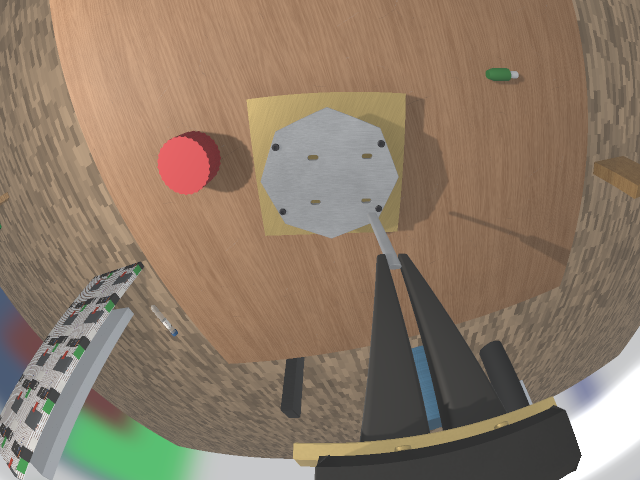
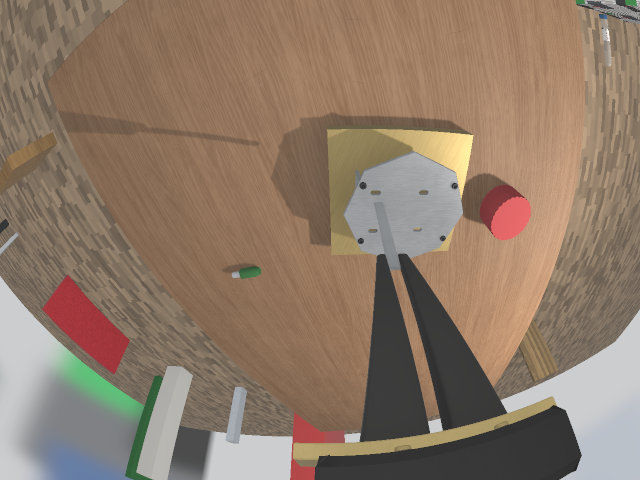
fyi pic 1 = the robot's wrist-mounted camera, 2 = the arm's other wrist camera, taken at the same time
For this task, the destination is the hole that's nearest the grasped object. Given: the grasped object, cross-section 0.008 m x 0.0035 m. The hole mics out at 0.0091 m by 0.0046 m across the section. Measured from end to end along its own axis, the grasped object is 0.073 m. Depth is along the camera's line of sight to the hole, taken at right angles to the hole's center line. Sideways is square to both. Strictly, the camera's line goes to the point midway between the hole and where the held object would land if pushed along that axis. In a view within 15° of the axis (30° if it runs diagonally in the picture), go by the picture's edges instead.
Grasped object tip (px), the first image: (371, 214)
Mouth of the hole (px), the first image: (366, 200)
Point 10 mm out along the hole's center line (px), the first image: (368, 205)
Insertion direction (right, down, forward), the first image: [0.02, -0.52, 0.85]
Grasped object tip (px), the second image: (378, 203)
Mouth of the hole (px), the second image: (375, 192)
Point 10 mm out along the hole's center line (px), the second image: (377, 198)
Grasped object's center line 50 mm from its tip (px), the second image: (388, 243)
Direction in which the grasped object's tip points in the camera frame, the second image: [0.05, -0.62, 0.78]
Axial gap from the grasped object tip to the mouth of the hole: 23 mm
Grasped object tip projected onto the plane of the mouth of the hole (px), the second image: (374, 190)
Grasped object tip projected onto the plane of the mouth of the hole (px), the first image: (367, 203)

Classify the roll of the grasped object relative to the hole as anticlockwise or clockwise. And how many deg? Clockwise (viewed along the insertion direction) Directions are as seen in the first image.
Unclear from this view: probably between 20.0 deg clockwise and 9.0 deg anticlockwise. I'd look again from closer, or from another side.

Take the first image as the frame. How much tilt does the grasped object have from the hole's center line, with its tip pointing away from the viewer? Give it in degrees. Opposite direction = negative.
0.8

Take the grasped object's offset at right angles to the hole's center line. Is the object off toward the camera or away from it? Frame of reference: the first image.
away

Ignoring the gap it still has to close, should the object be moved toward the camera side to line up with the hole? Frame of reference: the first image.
Yes

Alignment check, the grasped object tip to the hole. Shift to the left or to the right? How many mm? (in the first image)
Left, 1 mm

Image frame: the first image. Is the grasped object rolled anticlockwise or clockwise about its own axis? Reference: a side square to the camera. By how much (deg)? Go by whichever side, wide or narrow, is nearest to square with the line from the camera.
Can't tell exactly from this view: probably between 39.0 deg clockwise and 10.0 deg clockwise. A closer look or another angle would help.

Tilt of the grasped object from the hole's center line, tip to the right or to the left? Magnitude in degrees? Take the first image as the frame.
Left, 2.7 deg

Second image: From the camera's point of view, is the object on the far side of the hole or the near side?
The near side
